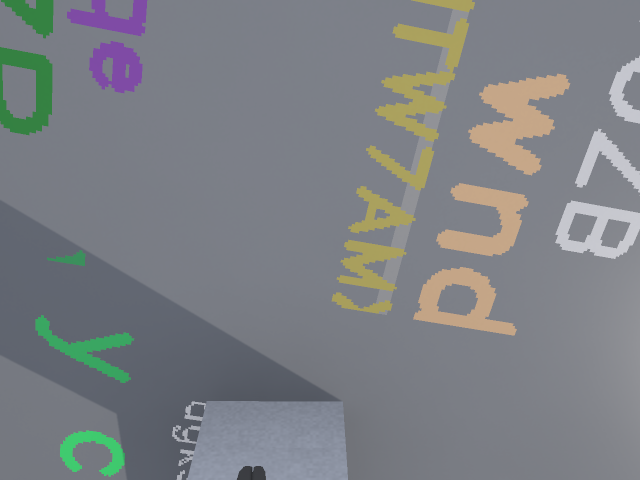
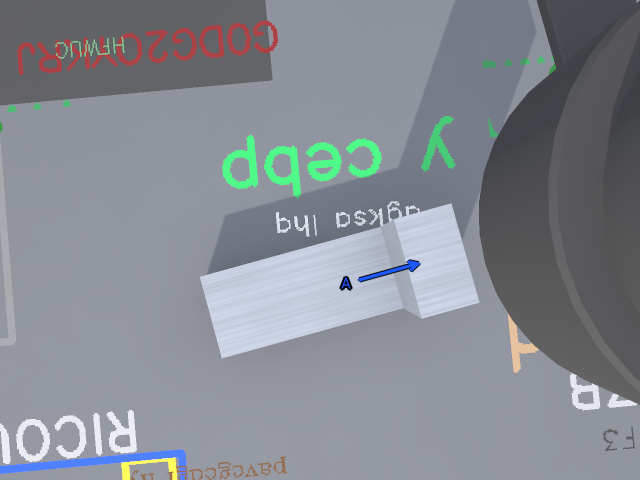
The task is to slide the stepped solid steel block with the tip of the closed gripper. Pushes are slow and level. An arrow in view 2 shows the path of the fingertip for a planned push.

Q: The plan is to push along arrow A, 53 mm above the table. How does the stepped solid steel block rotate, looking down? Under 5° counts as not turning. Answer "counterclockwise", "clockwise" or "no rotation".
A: no rotation

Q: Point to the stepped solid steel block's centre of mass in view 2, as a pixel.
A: (361, 276)
